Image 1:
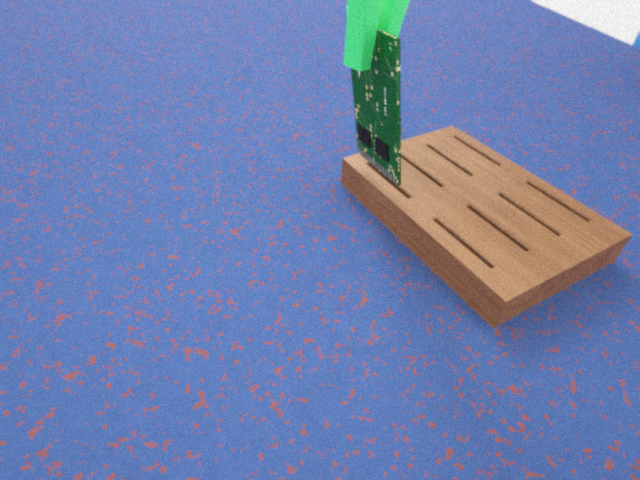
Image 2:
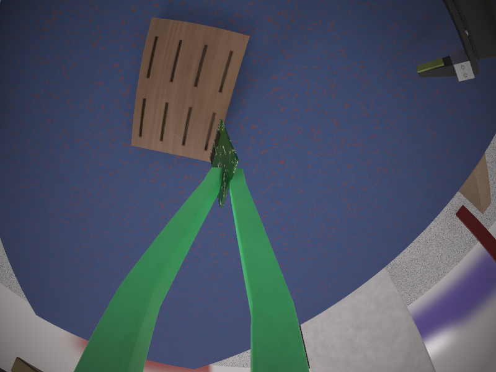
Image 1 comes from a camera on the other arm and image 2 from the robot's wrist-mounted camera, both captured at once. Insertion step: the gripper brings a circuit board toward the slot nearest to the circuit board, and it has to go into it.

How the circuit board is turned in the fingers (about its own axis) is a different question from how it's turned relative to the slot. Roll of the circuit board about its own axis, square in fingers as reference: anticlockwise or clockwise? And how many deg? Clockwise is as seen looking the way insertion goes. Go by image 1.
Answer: 17° clockwise
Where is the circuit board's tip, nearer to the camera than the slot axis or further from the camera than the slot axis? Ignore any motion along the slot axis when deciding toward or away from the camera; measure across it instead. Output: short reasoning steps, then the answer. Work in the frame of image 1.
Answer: Image 1: tip at [378, 168], slot at [388, 178]
Image 2: tip at [215, 138], slot at [209, 132]
Let g be the gap along the axis, d the offset away from image 1's camera, and s the offset to the right in image 1
s ≈ -5.2 mm
In image 1 it looks 4.3 mm out along the axis: 0.83 g + 0.55 d + 0.01 s = 4.3
In image 2 it looks 5.2 mm across the axis (right is positive): -0.67 d - 0.74 s = 5.2
Solving: g = 6.6 mm, d = -2.0 mm
So: Nearer
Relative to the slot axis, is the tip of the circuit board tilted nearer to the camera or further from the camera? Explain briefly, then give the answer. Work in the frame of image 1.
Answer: If it were straight, the circuit board would be seen about 58° from end-on
It's seen about 53° from end-on
Its tail end leans 58 - 53 = 5° nearer to the camera, so its tip points further from the camera
So: Further
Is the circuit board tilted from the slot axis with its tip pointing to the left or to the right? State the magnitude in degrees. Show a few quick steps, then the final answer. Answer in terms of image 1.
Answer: Tip at [378, 168]
50 mm back along its center line: [373, 65]
If it were straight, that would be at [392, 60]
The difference has a component of 18.3 px to the left
At about 2.55 px/mm, that's 18.3 / 2.55 = 7.2 mm
Its tail end leans asin(7.2 / 50) = 8° that way, so its tip points to the right
So: 8° right
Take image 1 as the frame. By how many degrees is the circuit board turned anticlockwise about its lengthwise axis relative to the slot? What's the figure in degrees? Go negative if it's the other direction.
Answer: -1
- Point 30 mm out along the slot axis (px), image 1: [396, 121]
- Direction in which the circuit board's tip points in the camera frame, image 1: [0.14, 0.70, 0.70]
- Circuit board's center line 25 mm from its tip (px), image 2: [219, 152]
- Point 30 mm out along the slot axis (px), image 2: [207, 145]
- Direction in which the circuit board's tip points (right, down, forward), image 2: [-0.22, -0.58, 0.78]
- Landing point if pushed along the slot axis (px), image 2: [215, 135]
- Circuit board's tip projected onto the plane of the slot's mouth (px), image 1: [376, 179]
